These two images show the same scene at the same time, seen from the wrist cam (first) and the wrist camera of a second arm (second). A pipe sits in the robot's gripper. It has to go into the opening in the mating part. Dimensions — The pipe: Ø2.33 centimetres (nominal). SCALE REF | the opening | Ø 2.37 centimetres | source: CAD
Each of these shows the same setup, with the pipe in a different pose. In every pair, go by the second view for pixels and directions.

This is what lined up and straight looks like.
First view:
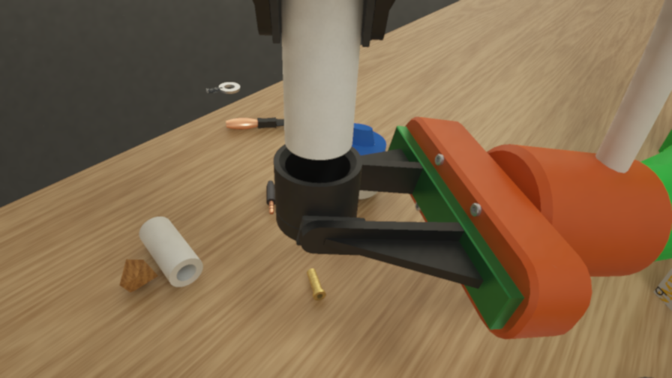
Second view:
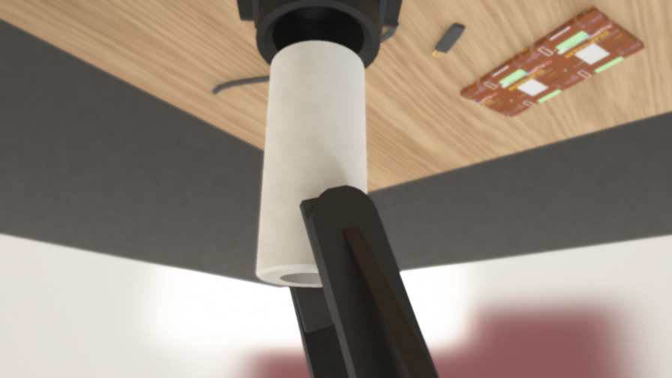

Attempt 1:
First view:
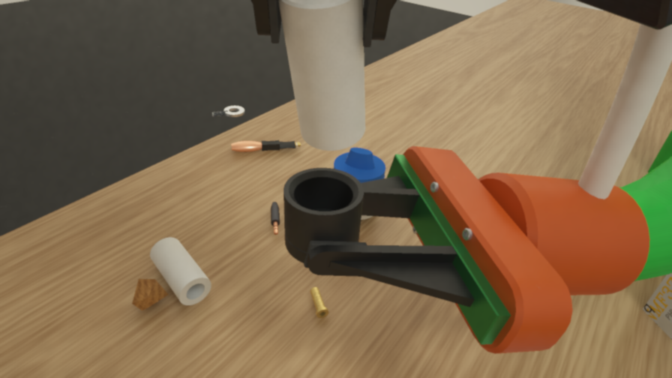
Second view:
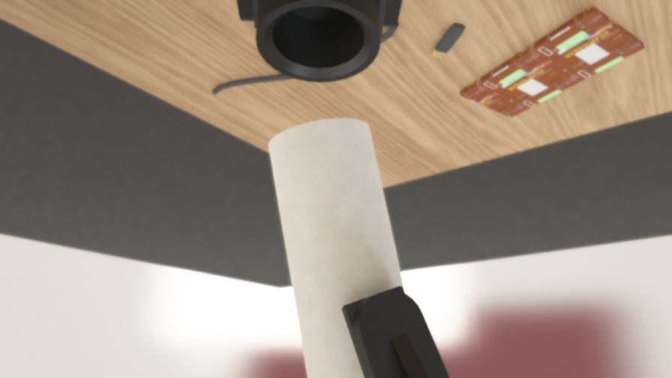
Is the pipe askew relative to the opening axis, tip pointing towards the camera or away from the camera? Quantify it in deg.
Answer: 10 degrees towards
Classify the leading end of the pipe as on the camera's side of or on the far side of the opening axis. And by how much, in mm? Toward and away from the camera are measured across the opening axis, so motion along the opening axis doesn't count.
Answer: 2.3 mm to the camera's side

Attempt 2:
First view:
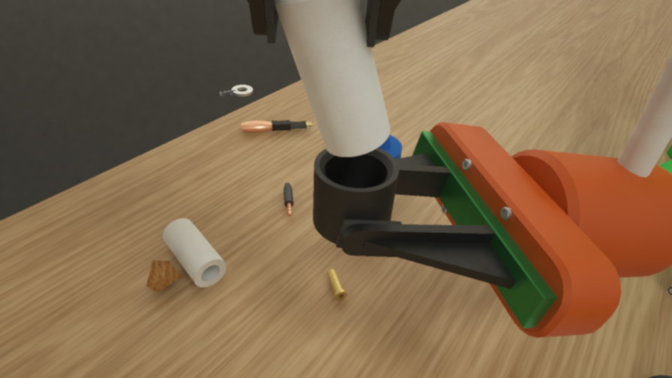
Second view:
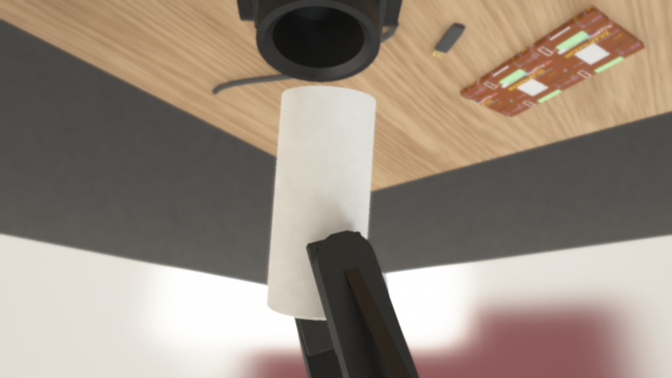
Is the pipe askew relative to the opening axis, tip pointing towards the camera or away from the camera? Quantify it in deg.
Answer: 18 degrees towards
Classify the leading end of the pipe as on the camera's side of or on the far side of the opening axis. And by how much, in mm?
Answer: 1.8 mm to the far side
